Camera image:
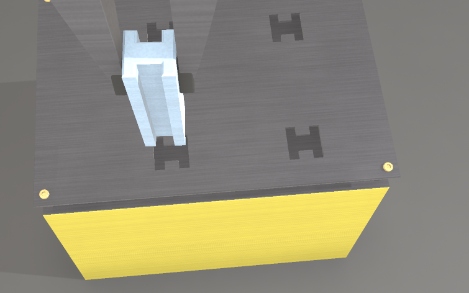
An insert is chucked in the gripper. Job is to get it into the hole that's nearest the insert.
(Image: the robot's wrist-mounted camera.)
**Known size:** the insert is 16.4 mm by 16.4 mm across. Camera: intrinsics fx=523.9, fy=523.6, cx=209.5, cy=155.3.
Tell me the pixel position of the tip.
[165, 128]
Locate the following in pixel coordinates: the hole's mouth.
[171, 152]
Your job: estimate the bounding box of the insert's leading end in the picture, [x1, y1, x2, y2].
[147, 111, 183, 145]
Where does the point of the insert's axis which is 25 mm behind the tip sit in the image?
[160, 102]
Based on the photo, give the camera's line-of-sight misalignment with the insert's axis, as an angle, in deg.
23
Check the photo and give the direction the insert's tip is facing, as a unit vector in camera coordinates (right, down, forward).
[0.00, 0.33, 0.94]
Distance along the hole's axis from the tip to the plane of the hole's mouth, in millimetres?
41.7 mm
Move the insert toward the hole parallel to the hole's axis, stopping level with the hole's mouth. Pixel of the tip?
[171, 160]
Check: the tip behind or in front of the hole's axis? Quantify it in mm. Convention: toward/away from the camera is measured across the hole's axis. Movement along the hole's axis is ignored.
3.9 mm in front
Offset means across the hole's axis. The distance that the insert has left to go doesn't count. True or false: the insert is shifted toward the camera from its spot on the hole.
True
